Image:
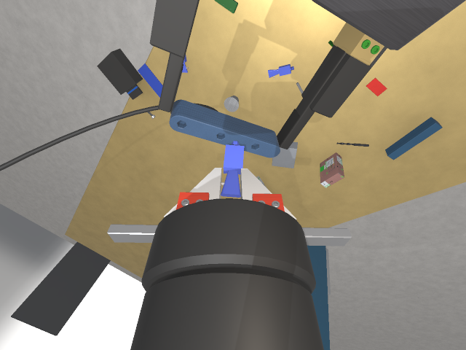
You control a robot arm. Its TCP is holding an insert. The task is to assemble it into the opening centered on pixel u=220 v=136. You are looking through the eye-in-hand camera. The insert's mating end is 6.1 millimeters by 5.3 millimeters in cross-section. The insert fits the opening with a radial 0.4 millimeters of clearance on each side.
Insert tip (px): (235, 142)
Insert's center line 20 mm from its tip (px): (233, 164)
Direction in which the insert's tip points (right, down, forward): [0.08, -0.87, 0.48]
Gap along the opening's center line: 0.8 mm
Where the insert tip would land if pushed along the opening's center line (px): (235, 142)
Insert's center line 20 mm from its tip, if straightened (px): (237, 161)
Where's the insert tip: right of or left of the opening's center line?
Right
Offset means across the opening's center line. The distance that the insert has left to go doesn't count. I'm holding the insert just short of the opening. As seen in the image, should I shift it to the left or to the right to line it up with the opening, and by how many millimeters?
To the left, 11.0 mm
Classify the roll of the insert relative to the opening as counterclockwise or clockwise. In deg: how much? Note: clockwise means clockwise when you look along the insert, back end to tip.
Can't tell exactly from this view: somewhere between 8.0 degrees clockwise and 30.0 degrees counterclockwise. I'd look again from closer, or from another side.
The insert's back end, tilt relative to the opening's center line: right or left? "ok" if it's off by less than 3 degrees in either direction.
Left
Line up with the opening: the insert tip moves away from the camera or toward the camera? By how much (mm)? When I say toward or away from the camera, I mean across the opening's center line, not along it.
6.8 mm toward
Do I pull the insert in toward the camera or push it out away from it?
Pull it in toward the camera, 6.8 mm.
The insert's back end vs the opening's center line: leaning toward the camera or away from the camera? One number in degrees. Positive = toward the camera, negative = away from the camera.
-11.1
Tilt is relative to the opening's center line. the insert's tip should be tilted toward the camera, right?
no
